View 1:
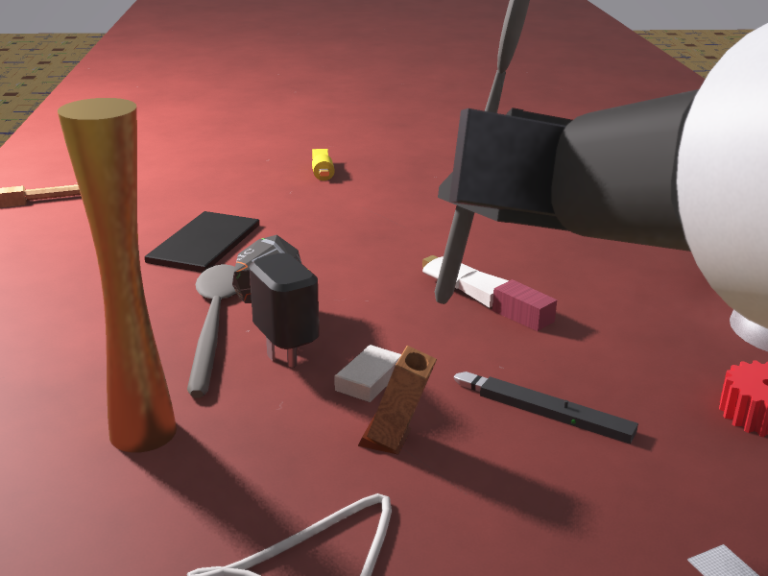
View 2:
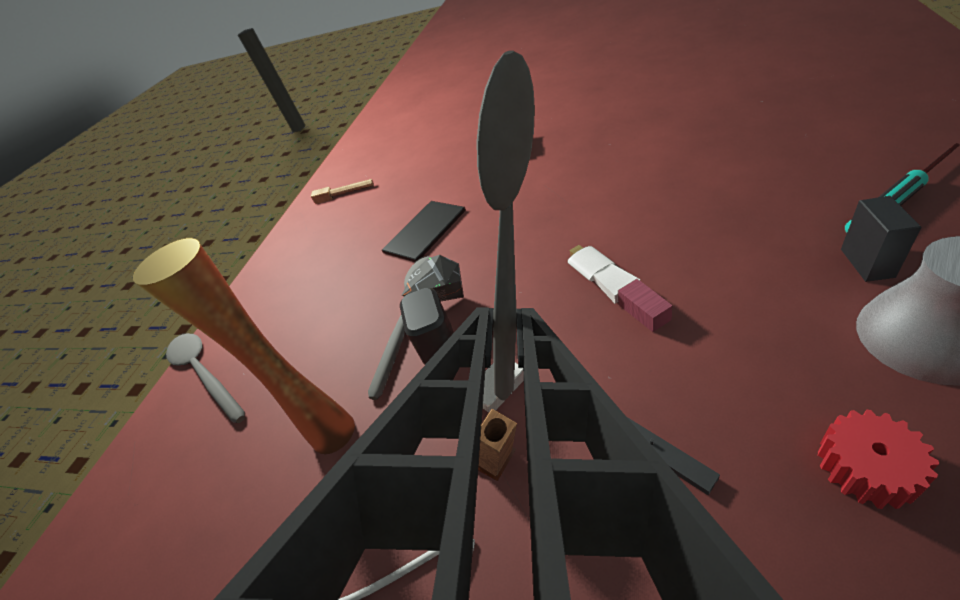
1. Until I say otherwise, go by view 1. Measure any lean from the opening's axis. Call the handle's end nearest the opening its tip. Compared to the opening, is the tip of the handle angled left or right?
Right.
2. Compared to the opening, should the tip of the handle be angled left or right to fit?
Left.
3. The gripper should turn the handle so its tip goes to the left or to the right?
So the tip goes to the left.
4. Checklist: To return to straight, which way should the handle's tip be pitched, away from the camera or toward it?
The tip should be pitched 10° away from the camera.
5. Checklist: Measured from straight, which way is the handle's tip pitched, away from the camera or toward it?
The tip is pitched 10° toward the camera.
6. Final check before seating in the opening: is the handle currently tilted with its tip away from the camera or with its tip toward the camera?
It is tilted with its tip 10° toward the camera.
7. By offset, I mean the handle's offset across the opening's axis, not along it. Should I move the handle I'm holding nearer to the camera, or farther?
I should move it nearer.
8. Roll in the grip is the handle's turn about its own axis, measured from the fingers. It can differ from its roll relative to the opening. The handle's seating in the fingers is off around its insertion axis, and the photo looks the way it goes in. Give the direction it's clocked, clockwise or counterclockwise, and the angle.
clockwise, 31°
